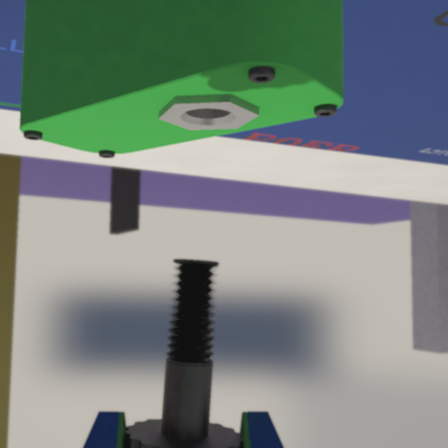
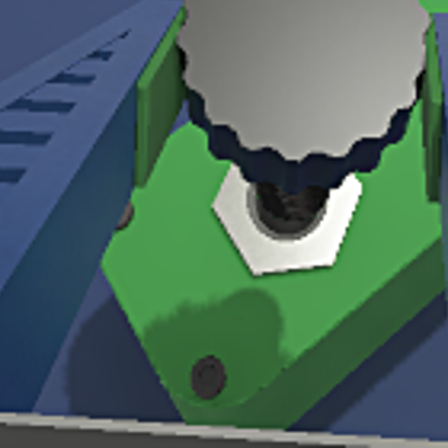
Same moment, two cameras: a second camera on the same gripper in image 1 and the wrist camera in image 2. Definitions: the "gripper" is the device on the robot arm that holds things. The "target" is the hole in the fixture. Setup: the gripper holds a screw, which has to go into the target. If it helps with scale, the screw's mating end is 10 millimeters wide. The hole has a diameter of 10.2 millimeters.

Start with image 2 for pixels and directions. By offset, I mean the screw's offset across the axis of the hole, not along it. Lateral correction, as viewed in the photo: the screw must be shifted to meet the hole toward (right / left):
Left

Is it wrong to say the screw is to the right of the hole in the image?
No

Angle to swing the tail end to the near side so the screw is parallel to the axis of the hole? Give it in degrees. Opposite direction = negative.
0

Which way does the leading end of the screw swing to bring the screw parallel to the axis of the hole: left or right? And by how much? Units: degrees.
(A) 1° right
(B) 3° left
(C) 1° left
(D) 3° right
D

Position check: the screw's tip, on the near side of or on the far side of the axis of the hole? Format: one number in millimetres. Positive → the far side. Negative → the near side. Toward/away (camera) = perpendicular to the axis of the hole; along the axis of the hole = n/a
-8

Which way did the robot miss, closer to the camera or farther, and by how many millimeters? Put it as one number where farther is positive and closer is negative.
-8 mm
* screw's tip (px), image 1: (196, 260)
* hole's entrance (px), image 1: (208, 117)
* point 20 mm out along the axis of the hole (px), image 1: (206, 204)
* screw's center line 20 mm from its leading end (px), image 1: (189, 358)
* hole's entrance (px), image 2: (287, 196)
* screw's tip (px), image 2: (293, 181)
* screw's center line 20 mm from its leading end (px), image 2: (297, 122)
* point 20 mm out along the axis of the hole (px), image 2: (283, 150)
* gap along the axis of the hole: 33 mm
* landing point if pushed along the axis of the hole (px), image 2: (298, 255)
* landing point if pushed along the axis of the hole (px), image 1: (198, 105)

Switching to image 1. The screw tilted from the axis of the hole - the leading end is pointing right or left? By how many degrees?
3° right

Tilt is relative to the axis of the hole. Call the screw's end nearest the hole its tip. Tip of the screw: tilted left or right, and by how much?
Right by 3°
